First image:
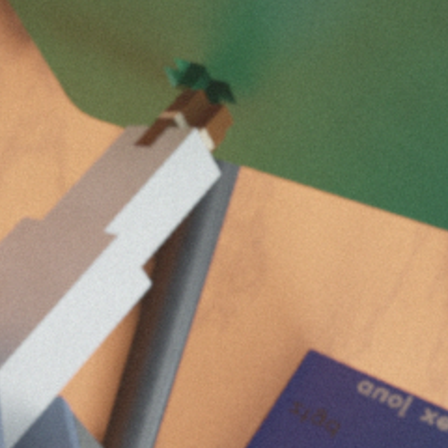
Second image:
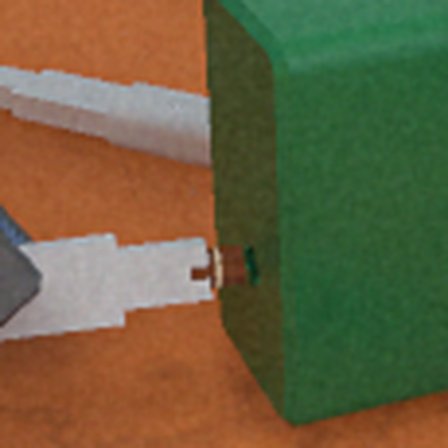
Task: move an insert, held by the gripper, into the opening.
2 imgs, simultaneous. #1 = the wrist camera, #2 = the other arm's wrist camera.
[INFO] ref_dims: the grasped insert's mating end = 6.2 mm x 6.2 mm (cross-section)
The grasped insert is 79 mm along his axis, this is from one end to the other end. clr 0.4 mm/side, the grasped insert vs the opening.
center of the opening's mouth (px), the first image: [199, 85]
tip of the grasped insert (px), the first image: [206, 112]
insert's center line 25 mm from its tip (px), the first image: [53, 282]
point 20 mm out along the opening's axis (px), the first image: [92, 240]
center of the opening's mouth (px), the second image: [251, 265]
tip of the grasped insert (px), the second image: [242, 264]
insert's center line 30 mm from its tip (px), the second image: [59, 286]
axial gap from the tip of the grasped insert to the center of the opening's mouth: 2.0 mm
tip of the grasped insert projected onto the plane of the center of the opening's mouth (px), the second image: [253, 261]
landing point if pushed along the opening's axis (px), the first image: [216, 97]
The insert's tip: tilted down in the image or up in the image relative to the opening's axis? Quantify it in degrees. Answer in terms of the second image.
down, 5 deg
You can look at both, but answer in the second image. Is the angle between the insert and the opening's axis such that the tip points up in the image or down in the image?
down
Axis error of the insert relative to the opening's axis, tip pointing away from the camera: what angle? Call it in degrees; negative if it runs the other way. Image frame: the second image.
-9
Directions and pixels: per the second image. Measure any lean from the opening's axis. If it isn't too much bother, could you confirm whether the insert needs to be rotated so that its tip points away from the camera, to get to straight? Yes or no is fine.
Yes
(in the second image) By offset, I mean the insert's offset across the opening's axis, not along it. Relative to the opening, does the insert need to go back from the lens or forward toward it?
Back from the lens, 2.0 mm.
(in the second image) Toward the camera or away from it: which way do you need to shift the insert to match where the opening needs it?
Away
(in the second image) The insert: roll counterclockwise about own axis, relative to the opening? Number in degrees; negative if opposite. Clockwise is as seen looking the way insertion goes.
17
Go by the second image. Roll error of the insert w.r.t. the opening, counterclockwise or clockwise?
counterclockwise
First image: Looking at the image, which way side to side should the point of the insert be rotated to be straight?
Left
